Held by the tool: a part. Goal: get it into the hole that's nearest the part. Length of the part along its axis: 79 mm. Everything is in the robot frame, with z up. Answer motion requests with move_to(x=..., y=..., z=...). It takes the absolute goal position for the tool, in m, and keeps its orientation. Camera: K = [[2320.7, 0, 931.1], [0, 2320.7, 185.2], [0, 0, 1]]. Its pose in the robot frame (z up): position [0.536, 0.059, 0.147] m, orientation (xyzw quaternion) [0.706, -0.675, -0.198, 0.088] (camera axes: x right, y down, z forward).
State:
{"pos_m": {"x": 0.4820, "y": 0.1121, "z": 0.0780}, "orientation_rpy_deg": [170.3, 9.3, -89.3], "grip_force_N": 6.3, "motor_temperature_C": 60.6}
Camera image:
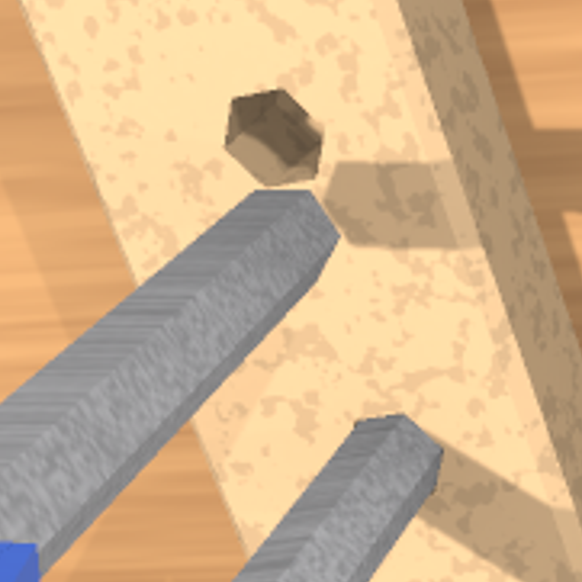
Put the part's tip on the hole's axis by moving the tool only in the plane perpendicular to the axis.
move_to(x=0.4853, y=0.1161, z=0.0780)
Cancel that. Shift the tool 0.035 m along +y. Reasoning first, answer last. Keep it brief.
Now at {"x": 0.4820, "y": 0.1121, "z": 0.0780}
Move by {"x": 0.0000, "y": 0.0350, "z": 0.0000}
x: 0.4820 + 0.0000 = 0.4820
y: 0.1121 + 0.0350 = 0.1471
z: 0.0780 + 0.0000 = 0.0780
Answer: move_to(x=0.4820, y=0.1471, z=0.0780)
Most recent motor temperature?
60.6 C
